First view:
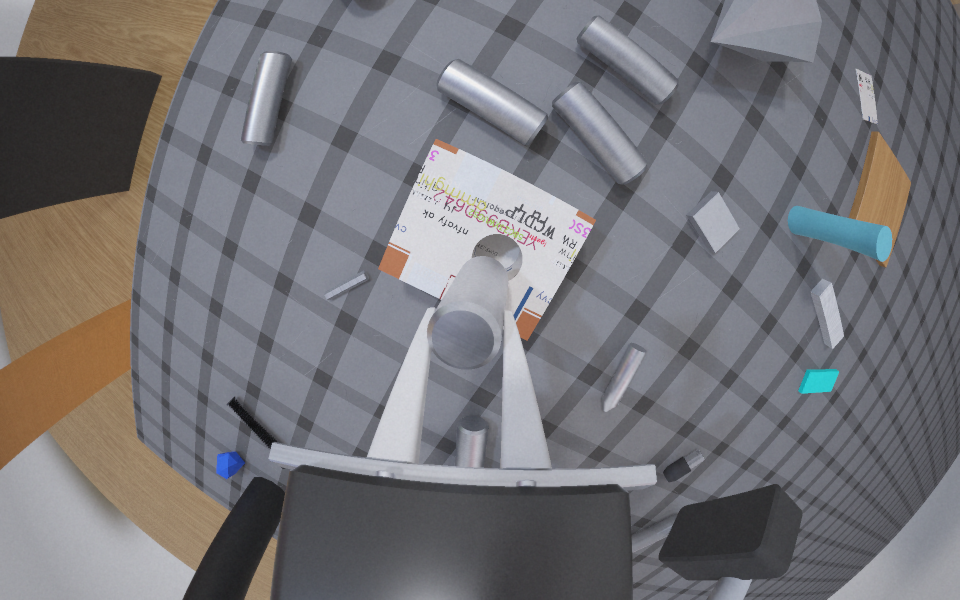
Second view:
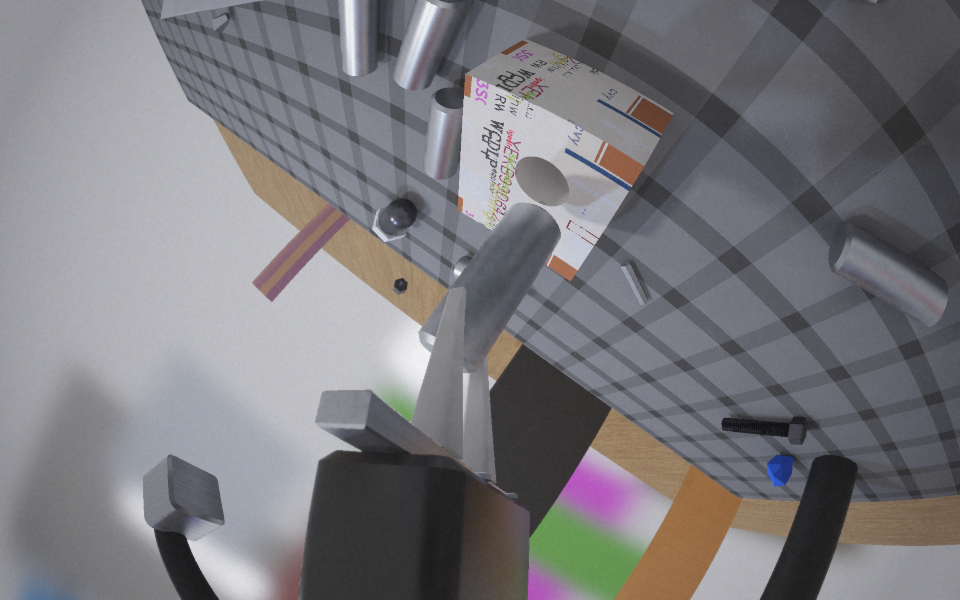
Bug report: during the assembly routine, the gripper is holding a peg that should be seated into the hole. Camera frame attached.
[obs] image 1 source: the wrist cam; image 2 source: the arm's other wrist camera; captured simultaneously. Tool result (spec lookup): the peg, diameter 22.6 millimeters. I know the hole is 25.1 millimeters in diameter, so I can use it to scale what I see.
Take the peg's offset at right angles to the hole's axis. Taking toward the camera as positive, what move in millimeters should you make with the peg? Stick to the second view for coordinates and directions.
1 mm
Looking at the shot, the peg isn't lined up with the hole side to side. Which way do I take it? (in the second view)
Left
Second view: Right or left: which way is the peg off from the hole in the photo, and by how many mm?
Right, 8 mm
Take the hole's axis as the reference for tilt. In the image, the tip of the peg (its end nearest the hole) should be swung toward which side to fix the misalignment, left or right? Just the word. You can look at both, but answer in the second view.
right
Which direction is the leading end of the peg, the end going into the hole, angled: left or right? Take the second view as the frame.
left
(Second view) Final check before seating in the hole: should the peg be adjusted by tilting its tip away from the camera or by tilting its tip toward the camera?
It should be adjusted by tilting its tip 1.6° away from the camera.
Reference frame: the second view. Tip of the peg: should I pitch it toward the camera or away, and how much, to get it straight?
Away, 1.6°
